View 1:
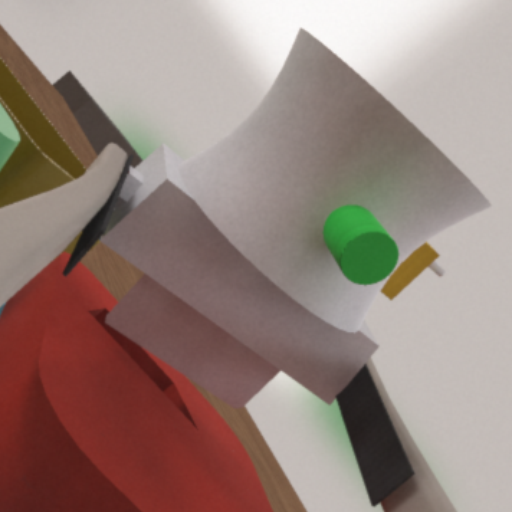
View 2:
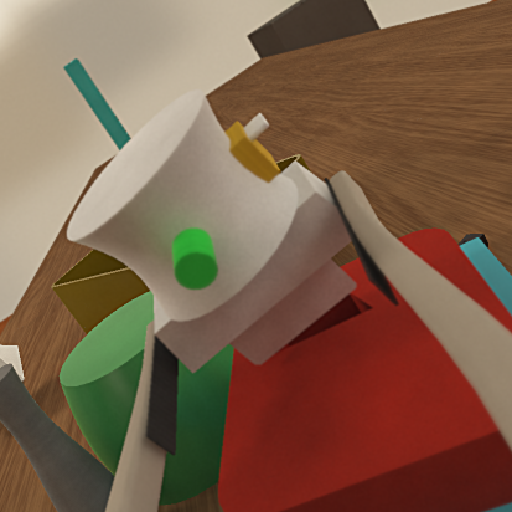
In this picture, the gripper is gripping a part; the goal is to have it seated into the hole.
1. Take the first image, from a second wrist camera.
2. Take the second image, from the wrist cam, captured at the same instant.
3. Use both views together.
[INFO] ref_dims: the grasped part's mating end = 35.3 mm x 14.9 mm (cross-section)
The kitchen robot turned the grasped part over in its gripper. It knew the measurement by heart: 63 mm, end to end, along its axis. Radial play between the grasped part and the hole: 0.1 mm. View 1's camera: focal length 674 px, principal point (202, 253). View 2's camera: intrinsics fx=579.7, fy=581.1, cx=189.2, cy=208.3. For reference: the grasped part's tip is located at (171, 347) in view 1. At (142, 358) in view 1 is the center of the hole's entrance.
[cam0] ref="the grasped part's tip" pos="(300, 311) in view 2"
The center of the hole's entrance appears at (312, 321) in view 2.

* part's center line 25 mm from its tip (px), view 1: (252, 263)
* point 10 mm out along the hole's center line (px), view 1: (178, 329)
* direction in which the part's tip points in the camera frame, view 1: [-0.66, 0.70, 0.28]
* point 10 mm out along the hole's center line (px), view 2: (295, 294)
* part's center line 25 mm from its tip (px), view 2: (239, 258)
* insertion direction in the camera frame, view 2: [0.54, 0.81, 0.21]
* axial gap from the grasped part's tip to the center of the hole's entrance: 7.2 mm
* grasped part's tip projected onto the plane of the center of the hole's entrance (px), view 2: (313, 331)
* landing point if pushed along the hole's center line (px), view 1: (144, 369)
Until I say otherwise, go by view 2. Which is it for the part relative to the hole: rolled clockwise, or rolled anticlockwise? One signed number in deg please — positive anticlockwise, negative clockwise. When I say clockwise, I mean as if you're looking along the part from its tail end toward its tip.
6
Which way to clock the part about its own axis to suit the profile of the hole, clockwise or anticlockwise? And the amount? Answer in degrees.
6° clockwise
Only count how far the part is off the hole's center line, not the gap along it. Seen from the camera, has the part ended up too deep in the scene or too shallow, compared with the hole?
Too shallow
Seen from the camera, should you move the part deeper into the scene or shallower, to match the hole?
Deeper
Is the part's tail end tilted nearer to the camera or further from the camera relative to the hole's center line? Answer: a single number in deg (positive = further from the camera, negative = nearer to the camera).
-9
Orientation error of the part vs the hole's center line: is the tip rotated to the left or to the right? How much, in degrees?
13° right
